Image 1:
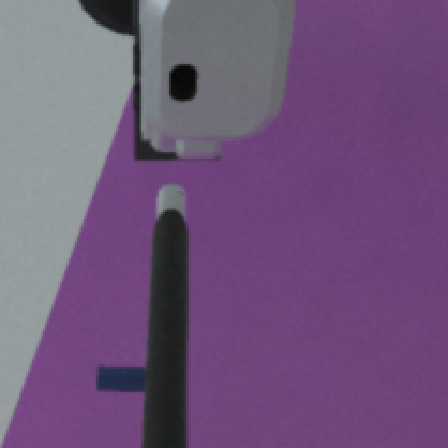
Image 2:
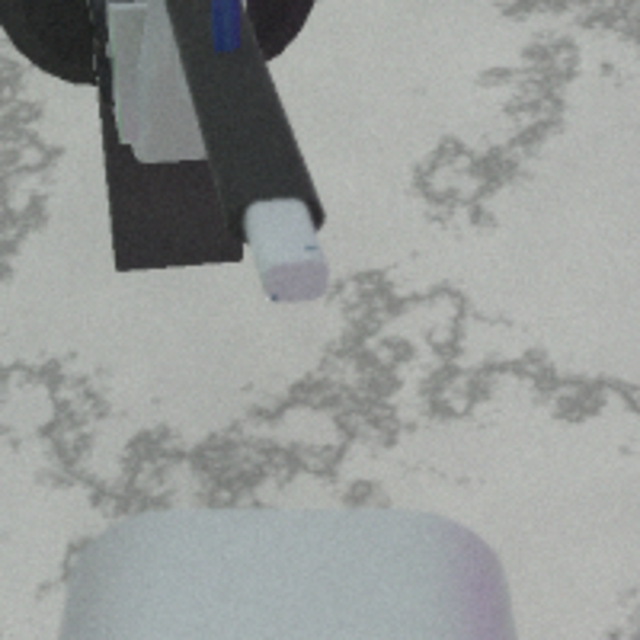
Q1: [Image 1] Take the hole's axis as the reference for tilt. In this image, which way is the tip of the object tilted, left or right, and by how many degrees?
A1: Right, 2.4 degrees

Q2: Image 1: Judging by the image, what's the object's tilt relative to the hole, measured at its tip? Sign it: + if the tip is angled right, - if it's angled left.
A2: 2.4°

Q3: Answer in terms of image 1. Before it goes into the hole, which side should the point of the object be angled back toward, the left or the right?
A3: It should be angled back toward the left.

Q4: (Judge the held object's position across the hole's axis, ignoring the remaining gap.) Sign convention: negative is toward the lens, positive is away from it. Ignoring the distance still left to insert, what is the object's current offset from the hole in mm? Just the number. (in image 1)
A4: -2.0

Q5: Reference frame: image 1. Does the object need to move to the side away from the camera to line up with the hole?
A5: Yes

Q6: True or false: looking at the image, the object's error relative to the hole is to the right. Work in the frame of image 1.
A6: False

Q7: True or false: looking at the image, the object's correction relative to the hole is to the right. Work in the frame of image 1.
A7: True

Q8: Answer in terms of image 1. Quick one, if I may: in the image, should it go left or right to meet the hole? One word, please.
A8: right

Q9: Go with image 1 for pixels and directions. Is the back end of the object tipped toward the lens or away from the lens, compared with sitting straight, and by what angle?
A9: Toward the lens, 10.2°
